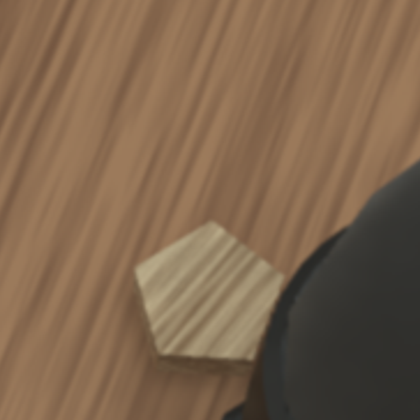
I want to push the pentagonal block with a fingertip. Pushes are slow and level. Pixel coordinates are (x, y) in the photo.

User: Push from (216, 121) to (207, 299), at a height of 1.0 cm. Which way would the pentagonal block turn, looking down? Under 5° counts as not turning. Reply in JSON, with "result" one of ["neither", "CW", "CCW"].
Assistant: {"result": "neither"}
